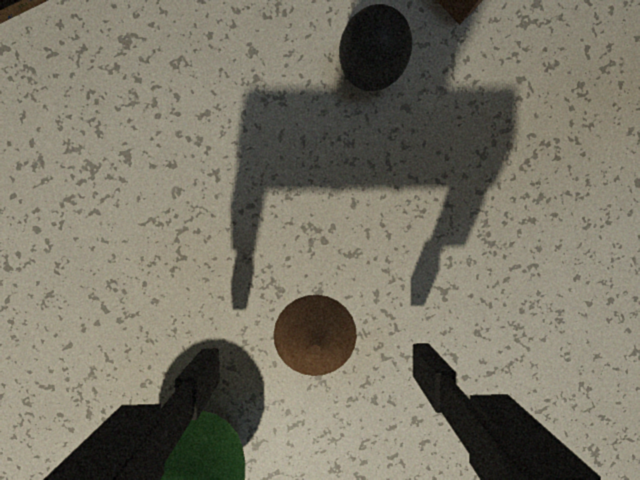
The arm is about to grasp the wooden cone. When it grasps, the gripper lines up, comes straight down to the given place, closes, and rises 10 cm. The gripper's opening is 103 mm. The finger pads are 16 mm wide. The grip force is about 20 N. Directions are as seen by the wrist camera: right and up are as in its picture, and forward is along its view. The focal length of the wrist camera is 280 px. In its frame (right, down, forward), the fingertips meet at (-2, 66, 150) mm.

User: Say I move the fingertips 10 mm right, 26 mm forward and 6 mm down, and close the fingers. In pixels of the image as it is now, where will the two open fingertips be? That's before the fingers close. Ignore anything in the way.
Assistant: (251, 355) and (414, 351)

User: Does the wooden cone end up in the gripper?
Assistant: No

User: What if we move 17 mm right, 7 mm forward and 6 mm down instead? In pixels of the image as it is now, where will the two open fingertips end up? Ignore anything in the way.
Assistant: (254, 371) and (438, 366)

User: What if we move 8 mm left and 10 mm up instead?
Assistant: (204, 346) and (397, 342)

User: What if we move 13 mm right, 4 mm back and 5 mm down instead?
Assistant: (241, 378) and (439, 372)

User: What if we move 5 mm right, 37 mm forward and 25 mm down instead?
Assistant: (247, 377) and (401, 373)

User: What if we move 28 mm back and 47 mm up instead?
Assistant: (196, 285) and (433, 280)

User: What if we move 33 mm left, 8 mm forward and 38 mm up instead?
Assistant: (167, 290) and (350, 286)

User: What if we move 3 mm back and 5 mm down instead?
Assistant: (217, 376) and (414, 371)
